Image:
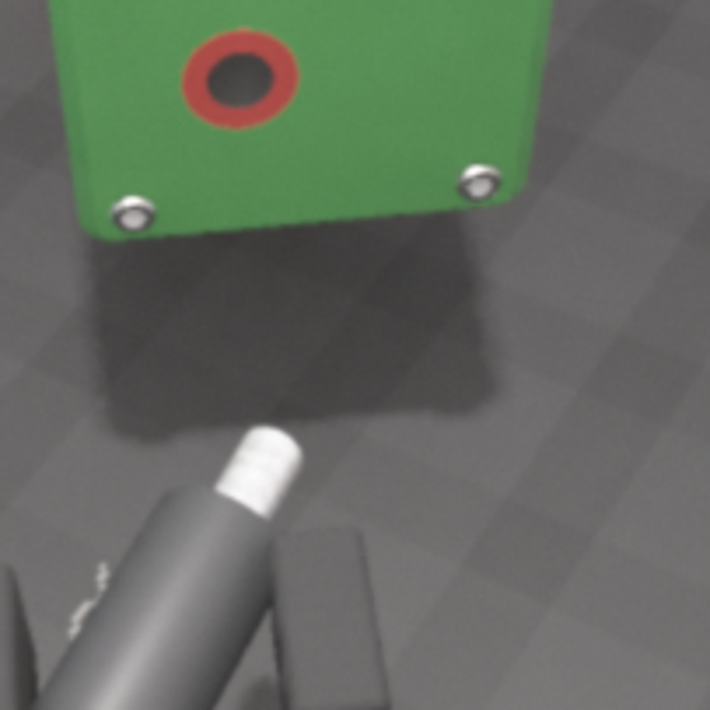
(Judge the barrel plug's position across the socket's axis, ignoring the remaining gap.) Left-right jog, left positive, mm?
-1 mm
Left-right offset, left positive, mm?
1 mm
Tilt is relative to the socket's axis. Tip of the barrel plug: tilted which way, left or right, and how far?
30° to the right
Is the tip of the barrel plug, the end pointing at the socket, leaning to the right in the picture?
Yes
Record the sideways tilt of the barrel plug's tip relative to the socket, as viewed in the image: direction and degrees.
Right, 30°
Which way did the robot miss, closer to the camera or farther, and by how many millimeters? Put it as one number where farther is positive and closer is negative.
+11 mm
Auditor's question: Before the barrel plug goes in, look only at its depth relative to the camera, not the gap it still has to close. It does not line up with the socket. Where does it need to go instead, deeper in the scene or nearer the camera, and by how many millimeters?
Nearer the camera, 11 mm
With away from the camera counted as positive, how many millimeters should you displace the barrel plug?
-11 mm
